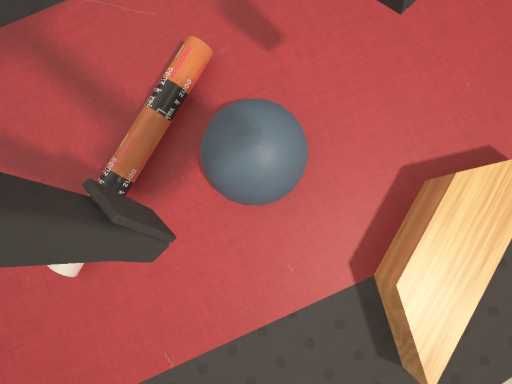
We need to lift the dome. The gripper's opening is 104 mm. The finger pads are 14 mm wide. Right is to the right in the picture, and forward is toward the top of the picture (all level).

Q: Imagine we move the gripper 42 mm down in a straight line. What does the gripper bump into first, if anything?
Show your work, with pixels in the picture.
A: Path of the gripper's tip: (277, 111) to (272, 140)
Height above the table: 83 mm to 41 mm
Nothing is in the way.
Answer: Nothing
